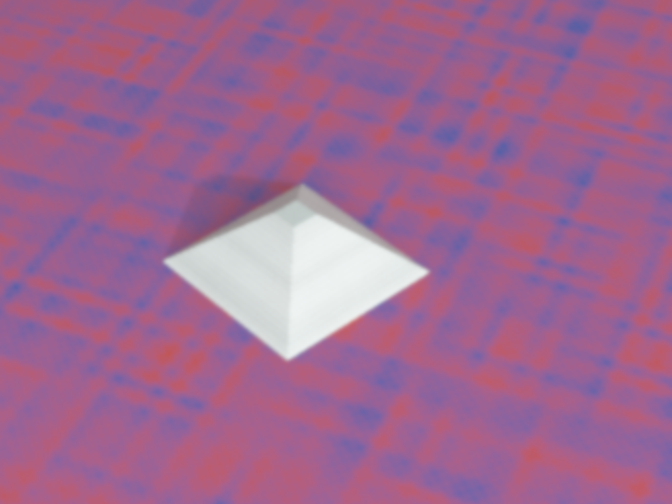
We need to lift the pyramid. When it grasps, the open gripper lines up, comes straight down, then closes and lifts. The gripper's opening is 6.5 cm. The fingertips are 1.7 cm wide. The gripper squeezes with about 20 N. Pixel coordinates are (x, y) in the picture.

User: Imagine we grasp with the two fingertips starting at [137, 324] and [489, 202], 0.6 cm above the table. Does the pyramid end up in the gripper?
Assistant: No.
